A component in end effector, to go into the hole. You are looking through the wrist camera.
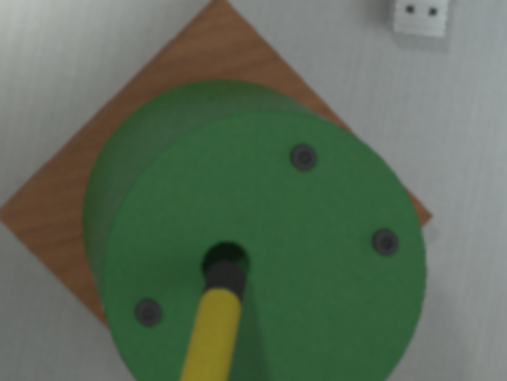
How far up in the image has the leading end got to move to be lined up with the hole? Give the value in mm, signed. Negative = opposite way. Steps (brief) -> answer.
Leading end at [226, 276], hole at [226, 266]
Gap along the axis ≈ 2.8 mm
Pushed straight in, it lands at [224, 272]
Its miss has a component of 6.1 px down in the image
Scale that way ≈ 5.47 px/mm
Offset = 6.1 / 5.47 = 1.1 mm
=> 1.1
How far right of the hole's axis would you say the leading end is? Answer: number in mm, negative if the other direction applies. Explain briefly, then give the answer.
Leading end at [226, 276], hole at [226, 266]
Gap along the axis ≈ 2.8 mm
Pushed straight in, it lands at [224, 272]
Its miss has a component of 2.3 px left
Scale that way ≈ 5.42 px/mm
Offset = 2.3 / 5.42 = 0.4 mm
=> -0.4
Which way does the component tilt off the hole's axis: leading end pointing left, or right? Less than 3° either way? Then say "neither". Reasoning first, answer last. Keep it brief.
Leading end at [226, 276]
30 mm back along its center line: [206, 366]
If it were straight, that would be at [260, 325]
The difference has a component of 51.5 px left
At about 6.2 px/mm, that's 51.5 / 6.2 = 8.3 mm
Its tail end leans asin(8.3 / 30) = 16° that way, so its leading end points right
=> Right
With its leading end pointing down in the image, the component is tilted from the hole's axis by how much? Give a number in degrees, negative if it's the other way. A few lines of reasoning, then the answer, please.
Leading end at [226, 276]
30 mm back along its center line: [206, 366]
If it were straight, that would be at [260, 325]
The difference has a component of 42.3 px down in the image
At about 6.26 px/mm, that's 42.3 / 6.26 = 6.8 mm
Its tail end leans asin(6.8 / 30) = 13° that way, so its leading end points up in the image
=> -13
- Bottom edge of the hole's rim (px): [226, 290]
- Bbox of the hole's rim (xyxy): [203, 242, 249, 289]
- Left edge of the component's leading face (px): [212, 275]
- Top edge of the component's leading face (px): [226, 263]
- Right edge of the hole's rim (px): [249, 265]
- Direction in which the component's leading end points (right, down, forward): [0.16, -0.24, 0.96]
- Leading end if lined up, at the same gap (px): [229, 270]
